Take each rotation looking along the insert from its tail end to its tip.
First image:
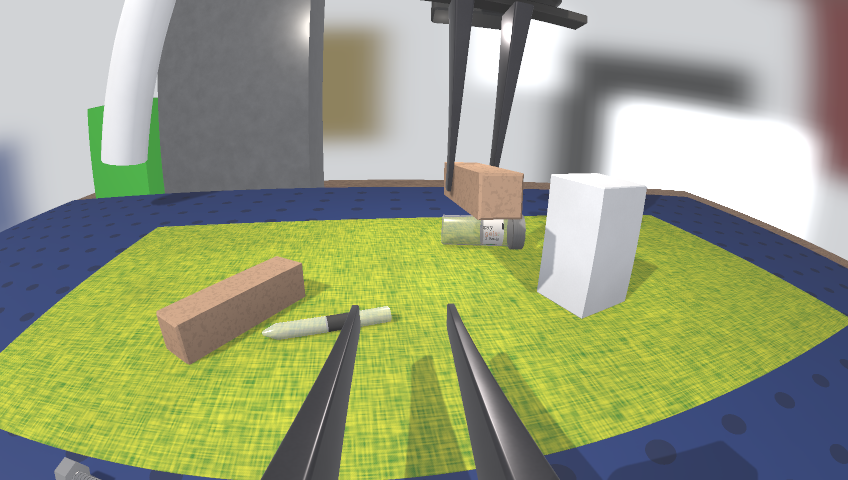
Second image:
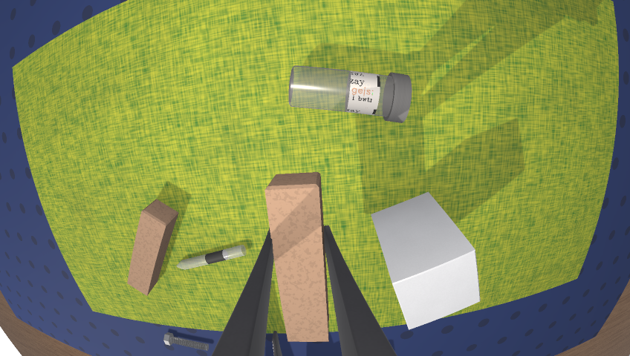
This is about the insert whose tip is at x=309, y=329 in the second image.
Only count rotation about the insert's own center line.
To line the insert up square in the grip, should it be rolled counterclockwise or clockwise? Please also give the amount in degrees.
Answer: 6° counterclockwise
